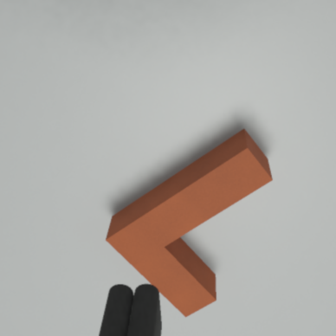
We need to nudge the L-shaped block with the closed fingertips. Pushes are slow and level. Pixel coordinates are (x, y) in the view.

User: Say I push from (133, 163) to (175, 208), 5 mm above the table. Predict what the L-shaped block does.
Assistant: It slides along with almost no turn.
